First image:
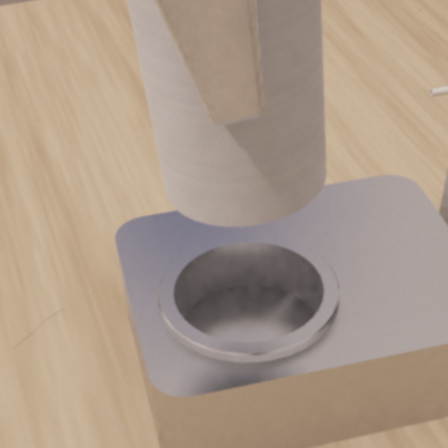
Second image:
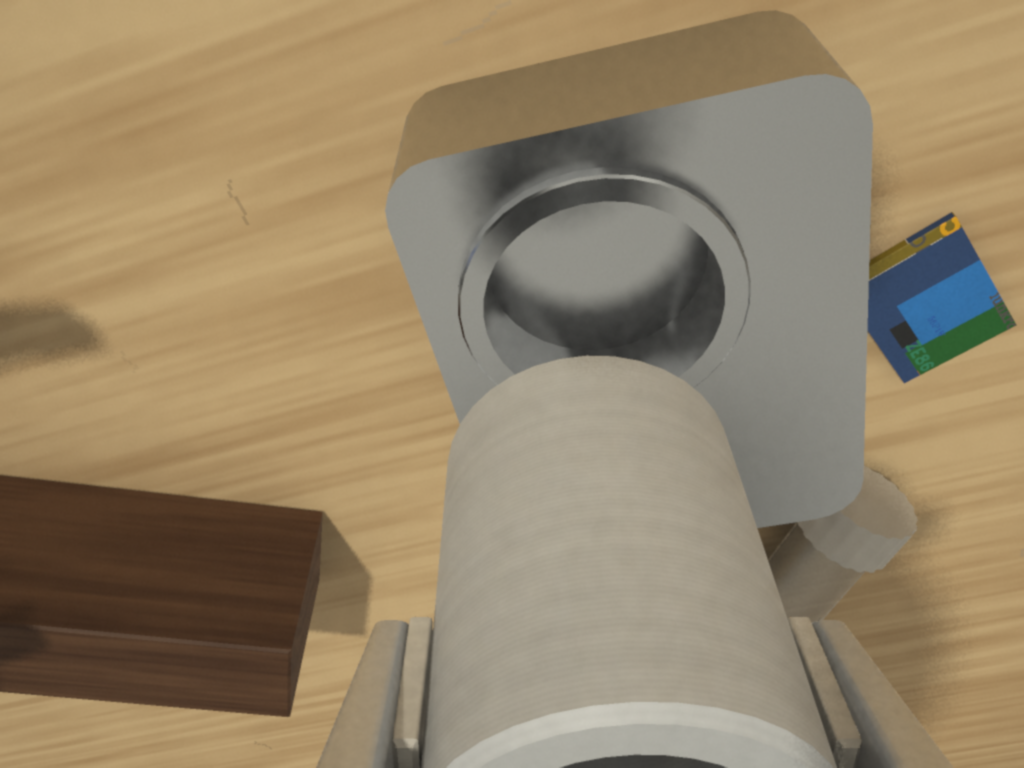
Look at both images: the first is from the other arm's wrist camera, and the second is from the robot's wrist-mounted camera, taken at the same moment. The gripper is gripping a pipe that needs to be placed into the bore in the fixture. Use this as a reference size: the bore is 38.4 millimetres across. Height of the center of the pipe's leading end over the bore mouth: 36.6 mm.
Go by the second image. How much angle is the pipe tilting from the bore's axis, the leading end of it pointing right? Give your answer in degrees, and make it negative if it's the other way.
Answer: -1

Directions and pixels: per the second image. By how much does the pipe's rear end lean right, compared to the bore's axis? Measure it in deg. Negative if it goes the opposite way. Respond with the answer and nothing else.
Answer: 1
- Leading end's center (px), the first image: (245, 176)
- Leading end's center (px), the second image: (587, 473)
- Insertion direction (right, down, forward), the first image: [0.02, 0.67, 0.74]
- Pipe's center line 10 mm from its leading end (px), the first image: (240, 135)

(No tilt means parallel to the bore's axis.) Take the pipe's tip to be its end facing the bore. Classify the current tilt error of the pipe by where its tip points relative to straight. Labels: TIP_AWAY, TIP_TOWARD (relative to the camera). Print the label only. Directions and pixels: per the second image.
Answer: TIP_AWAY
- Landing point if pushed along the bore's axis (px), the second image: (572, 310)

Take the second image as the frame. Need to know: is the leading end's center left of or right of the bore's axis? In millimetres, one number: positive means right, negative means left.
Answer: -5
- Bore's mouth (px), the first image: (248, 289)
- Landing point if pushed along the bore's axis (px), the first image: (248, 302)

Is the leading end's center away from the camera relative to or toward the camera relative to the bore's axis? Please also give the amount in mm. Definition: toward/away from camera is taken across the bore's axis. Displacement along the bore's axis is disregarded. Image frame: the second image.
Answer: Toward, 1 mm

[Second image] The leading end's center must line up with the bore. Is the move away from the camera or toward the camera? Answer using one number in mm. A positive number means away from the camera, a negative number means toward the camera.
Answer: 1
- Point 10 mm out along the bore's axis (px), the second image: (608, 348)
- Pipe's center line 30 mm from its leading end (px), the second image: (610, 673)
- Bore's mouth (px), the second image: (603, 310)
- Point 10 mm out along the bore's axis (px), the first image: (247, 258)
